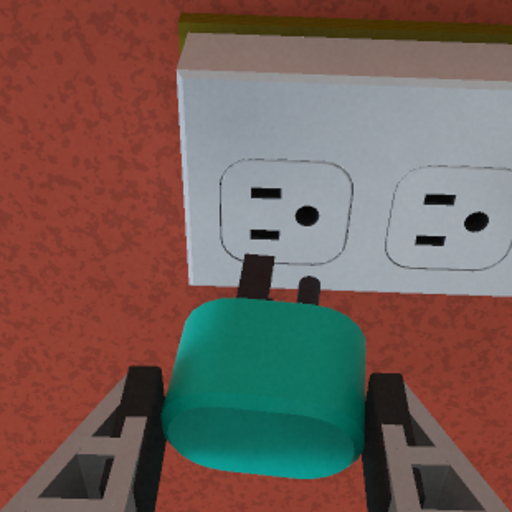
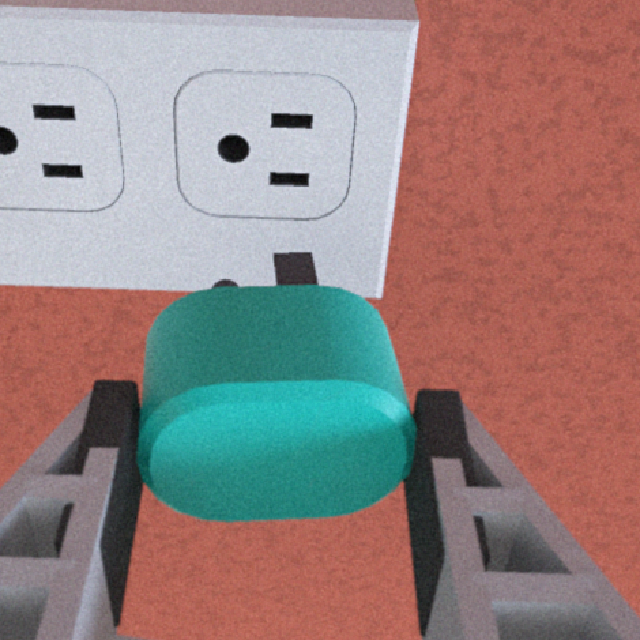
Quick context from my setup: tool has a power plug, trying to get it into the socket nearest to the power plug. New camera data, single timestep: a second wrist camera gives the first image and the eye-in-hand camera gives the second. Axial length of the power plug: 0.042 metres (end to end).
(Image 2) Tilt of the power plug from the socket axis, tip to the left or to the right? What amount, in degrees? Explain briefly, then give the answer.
Tip at [260, 288]
30 mm back along its center line: [272, 403]
If it were straight, that would be at [253, 420]
The difference has a component of 18.2 px to the right
At about 7.09 px/mm, that's 18.2 / 7.09 = 2.6 mm
Its back end leans asin(2.6 / 30) = 5° that way, so its tip points to the left
Answer: Left, 5°
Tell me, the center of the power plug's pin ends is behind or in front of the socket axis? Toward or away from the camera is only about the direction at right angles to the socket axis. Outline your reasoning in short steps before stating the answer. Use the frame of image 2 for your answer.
Image 2: tip at [260, 288], socket at [263, 149]
Image 1: tip at [283, 280], socket at [284, 215]
Let g be the gap along the axis, d the offset away from image 2's camera, and s the offset to the right in image 2
s ≈ 0.9 mm
In image 2 it looks 22.7 mm out along the axis: 0.5 g + 0.87 d = 22.7
In image 1 it looks 14.0 mm out along the axis: 0.53 g - 0.84 d - 0.07 s = 14.0
Solving: g = 35.5 mm, d = 5.7 mm
Answer: Behind
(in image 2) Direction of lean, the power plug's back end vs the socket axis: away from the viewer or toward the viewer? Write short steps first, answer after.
If it were straight, the power plug would be seen about 39° from end-on
It's seen about 32° from end-on
Its back end leans 39 - 32 = 7° toward the viewer, so its tip points away from the viewer
Answer: Toward
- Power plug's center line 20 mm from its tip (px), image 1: [273, 349]
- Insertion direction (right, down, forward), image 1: [0.02, -0.67, 0.75]
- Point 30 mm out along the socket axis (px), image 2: [258, 240]
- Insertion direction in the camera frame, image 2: [0.02, -0.66, 0.75]
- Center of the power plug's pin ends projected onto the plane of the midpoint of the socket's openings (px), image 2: [266, 175]
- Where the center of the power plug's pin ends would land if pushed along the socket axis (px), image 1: [283, 196]
